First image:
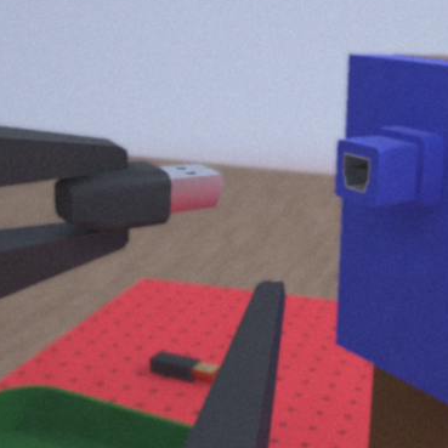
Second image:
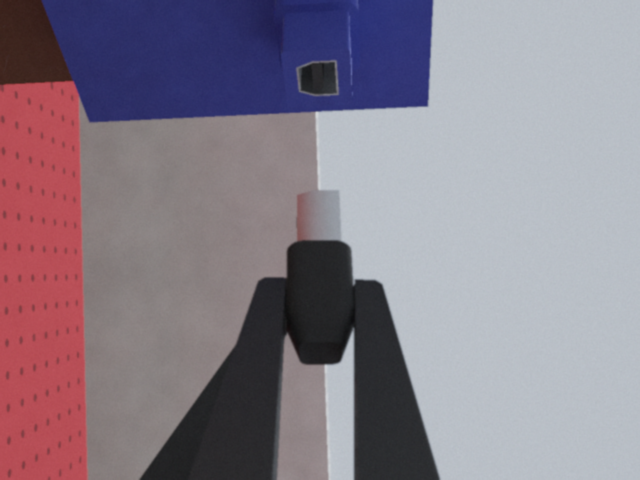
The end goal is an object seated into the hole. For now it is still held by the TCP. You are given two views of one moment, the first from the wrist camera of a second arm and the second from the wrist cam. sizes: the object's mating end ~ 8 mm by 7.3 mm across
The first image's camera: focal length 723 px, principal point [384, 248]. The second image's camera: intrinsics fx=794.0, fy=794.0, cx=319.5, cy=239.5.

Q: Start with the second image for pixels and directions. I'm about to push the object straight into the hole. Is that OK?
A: Not yet. Twist the object 5° anticlockwise, as seen from its tail end. Shift the object 2.8 mm away from the viewer. Then slide it straight in.
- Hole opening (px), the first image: [356, 173]
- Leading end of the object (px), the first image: [210, 185]
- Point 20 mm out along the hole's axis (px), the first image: [287, 182]
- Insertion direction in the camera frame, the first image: [0.71, -0.17, 0.68]
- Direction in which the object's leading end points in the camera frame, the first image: [0.69, -0.16, 0.71]
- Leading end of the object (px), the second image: [317, 204]
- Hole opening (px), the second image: [317, 78]
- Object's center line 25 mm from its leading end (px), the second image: [320, 326]
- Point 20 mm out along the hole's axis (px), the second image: [316, 145]
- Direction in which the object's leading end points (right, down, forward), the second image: [-0.02, -0.79, 0.61]
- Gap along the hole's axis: 37.5 mm
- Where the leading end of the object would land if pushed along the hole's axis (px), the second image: [319, 68]
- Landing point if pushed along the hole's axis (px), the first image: [348, 168]
